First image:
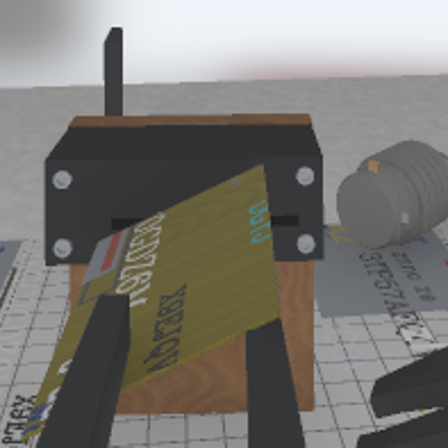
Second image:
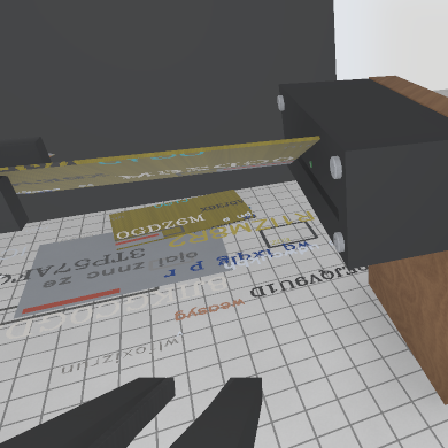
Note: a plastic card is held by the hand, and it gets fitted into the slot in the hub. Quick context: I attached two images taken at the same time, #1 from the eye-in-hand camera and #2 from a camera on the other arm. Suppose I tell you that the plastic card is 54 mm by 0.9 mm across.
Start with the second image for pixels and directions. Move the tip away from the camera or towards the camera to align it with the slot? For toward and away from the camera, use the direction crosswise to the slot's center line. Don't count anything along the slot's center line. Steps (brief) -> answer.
The second image: tip at (302, 152), slot at (312, 178)
The first image: tip at (181, 203), slot at (205, 222)
Let g be the gap along the axis, d the offset away from the second image's camera, and s the offset downward in the second image
s ≈ -8.1 mm
In the second image it looks 1.9 mm out along the axis: 0.98 g + 0.2 d + 0.01 s = 1.9
In the first image it looks -7.7 mm across the axis (right is positive): -0.91 d + 0.42 s = -7.7
Solving: g = 1.1 mm, d = 4.7 mm
=> towards
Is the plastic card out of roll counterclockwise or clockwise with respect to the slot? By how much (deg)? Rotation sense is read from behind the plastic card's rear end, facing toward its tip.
25° counterclockwise
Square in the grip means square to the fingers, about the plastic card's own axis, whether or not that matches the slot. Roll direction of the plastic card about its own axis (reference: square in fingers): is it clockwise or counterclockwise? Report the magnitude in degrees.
25° counterclockwise
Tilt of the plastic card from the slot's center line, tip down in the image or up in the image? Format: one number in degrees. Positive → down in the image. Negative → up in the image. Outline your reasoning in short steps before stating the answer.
Tip at (302, 152)
50 mm back along its center line: (129, 171)
If it were straight, that would be at (129, 171)
The difference has a component of 0.0 px down in the image
At about 3.72 px/mm, that's 0.0 / 3.72 = 0.0 mm
Its rear end leans asin(0.0 / 50) = 0° that way
=> 0
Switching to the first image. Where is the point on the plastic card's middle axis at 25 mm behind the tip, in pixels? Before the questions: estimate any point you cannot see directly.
(175, 239)
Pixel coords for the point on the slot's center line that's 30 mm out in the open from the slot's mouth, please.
(201, 268)
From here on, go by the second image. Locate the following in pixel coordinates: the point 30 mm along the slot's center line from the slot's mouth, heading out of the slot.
(212, 190)
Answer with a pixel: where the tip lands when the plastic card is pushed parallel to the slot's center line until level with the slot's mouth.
(306, 151)
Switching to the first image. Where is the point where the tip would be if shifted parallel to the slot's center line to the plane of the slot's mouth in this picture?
(181, 202)
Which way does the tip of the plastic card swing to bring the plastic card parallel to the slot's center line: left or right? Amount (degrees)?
0°
